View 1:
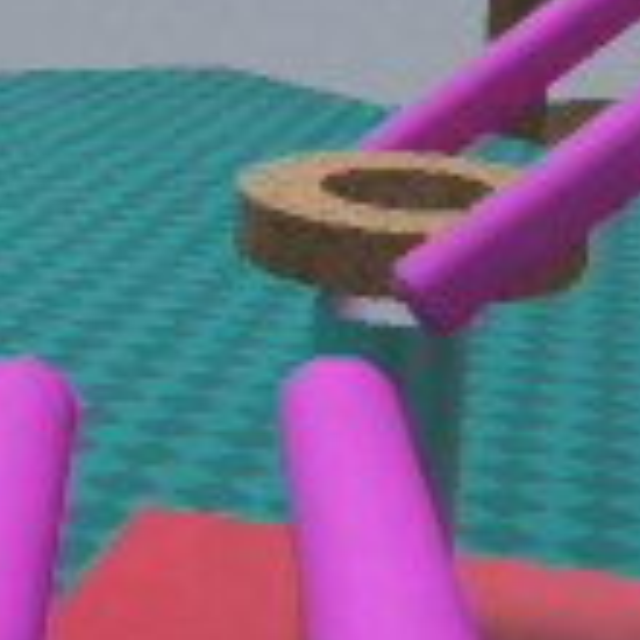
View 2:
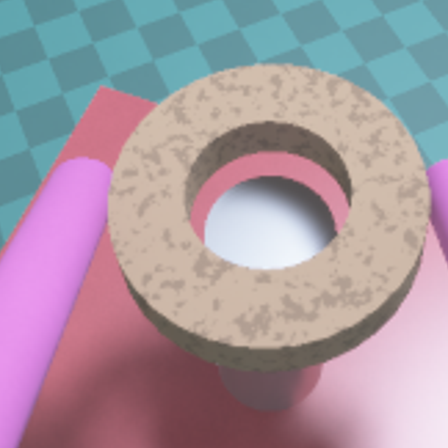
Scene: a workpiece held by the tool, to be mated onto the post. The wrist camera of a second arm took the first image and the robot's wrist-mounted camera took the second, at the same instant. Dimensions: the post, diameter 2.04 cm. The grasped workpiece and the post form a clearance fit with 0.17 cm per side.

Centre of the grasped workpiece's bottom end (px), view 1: (407, 252)
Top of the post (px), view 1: (392, 304)
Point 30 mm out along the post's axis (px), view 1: (407, 76)
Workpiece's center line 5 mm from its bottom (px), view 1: (409, 214)
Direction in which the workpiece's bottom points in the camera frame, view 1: [-0.04, 0.99, 0.16]
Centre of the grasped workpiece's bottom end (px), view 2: (270, 220)
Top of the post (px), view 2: (270, 233)
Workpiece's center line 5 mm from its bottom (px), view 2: (268, 203)
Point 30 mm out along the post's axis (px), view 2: (271, 125)
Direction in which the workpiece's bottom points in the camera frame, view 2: [0.04, 0.66, 0.75]
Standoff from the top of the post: 7.0 mm
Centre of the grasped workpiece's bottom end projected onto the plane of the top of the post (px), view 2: (270, 242)
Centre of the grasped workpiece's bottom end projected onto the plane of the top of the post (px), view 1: (403, 304)

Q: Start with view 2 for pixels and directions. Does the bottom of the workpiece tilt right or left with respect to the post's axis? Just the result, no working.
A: Right

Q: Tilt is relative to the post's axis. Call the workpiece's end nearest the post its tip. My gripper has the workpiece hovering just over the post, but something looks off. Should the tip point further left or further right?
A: Further left.

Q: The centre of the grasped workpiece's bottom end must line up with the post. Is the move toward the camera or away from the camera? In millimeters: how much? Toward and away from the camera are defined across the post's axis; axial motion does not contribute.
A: Away, 1.5 mm

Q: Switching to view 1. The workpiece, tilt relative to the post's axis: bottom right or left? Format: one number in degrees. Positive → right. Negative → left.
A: 0

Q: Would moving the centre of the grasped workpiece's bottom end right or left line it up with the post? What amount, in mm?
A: Left, 1.5 mm

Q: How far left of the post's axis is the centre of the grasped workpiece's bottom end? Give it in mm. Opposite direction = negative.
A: -1.5
